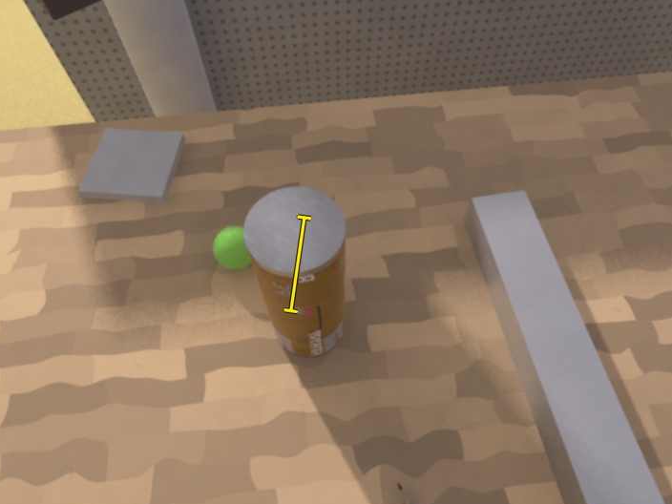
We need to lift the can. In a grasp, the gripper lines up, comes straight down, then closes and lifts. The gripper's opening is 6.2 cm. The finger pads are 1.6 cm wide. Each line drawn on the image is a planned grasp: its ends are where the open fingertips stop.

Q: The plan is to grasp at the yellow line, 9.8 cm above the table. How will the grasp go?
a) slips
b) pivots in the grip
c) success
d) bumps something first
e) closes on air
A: c
